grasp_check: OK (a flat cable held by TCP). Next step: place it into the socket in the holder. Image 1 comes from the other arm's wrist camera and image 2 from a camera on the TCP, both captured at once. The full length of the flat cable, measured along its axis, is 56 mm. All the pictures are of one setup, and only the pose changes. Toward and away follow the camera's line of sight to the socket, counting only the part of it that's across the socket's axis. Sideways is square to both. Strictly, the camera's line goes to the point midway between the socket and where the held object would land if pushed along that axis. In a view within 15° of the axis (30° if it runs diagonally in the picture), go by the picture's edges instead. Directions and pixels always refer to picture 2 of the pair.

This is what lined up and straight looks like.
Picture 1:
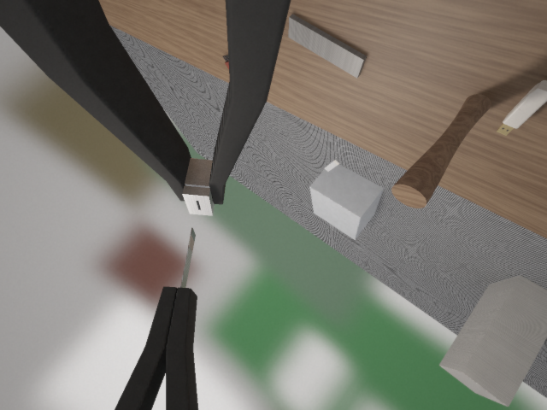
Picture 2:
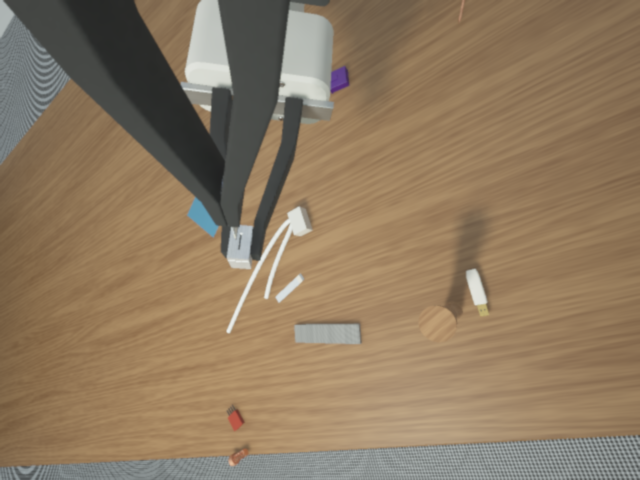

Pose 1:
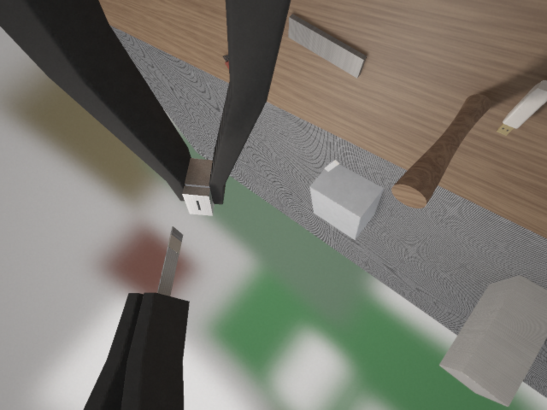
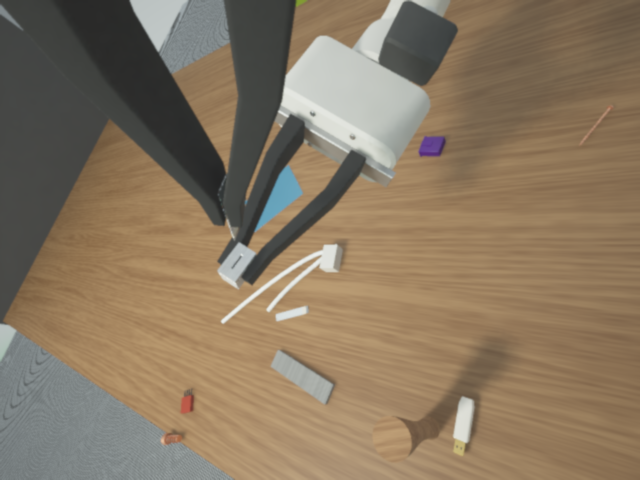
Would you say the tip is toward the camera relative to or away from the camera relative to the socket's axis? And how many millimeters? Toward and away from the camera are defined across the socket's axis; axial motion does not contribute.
away, 10.7 mm
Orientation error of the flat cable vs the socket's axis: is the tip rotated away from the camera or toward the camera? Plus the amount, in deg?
0°
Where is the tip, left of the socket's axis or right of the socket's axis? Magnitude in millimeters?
right, 6.0 mm
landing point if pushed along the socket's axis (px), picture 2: (240,244)
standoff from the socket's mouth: 20.2 mm
